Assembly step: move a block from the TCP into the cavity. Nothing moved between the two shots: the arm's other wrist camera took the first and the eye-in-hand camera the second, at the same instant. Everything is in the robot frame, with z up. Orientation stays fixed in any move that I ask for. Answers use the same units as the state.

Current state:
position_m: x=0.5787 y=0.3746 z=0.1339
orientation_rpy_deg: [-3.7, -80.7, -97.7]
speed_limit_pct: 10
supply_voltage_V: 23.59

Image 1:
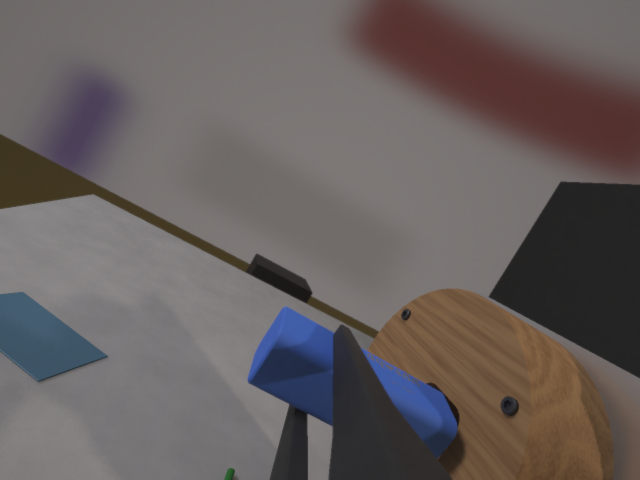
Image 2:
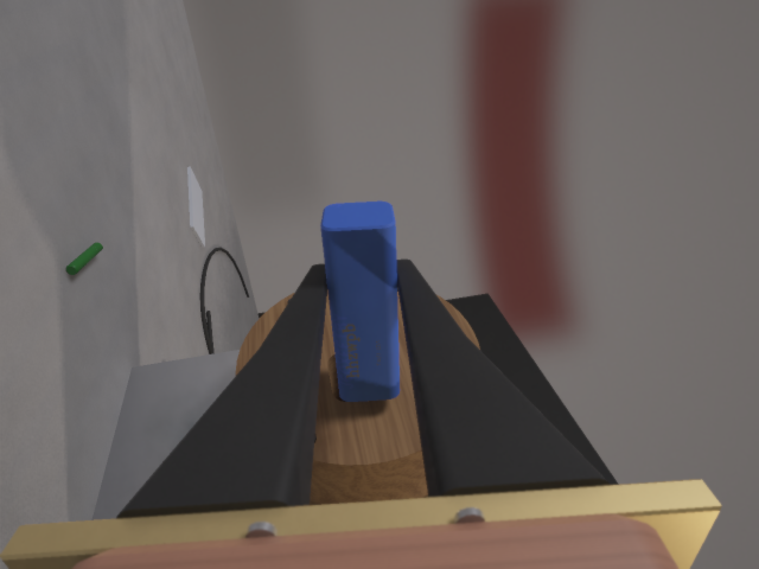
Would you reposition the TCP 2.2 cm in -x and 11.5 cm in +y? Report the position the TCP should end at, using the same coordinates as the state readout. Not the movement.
x=0.5567 y=0.4896 z=0.1339
